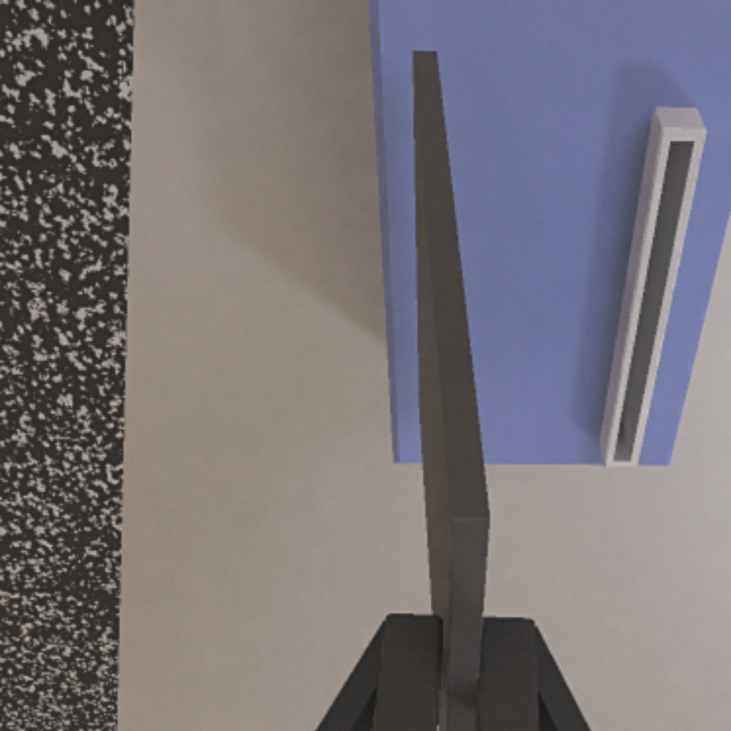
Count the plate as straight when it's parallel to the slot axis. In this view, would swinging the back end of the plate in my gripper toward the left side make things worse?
No
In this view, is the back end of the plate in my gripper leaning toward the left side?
No
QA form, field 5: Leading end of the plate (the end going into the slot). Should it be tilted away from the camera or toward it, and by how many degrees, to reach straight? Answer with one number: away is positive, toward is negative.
5°
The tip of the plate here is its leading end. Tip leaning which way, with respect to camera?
Toward the camera.
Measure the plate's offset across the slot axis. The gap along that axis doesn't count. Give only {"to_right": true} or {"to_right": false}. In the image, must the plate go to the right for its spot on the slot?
{"to_right": true}
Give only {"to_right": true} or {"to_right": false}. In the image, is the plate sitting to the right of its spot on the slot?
{"to_right": false}
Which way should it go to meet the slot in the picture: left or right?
Right
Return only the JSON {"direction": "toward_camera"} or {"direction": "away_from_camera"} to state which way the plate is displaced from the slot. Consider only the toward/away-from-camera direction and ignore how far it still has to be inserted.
{"direction": "toward_camera"}
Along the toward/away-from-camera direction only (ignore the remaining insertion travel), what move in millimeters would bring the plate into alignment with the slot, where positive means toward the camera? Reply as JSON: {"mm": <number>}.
{"mm": -20.9}
